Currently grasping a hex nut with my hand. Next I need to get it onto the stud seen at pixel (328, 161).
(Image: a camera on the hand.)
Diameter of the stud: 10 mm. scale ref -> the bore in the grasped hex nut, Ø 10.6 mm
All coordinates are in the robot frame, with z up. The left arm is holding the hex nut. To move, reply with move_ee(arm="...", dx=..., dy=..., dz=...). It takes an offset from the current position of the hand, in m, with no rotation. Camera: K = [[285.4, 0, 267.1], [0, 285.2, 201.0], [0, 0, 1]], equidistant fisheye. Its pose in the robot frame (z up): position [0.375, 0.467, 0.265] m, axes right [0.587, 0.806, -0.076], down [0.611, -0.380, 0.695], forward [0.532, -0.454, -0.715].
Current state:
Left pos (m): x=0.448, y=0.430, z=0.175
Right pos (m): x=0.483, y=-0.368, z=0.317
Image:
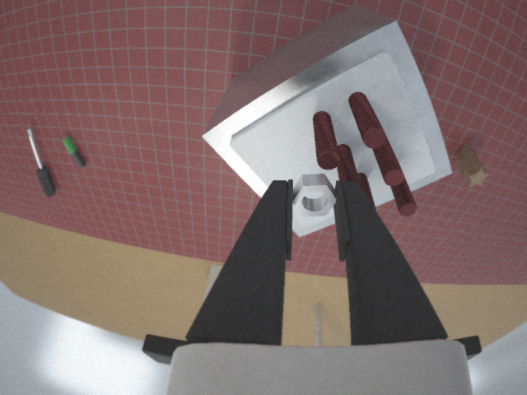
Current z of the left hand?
0.175
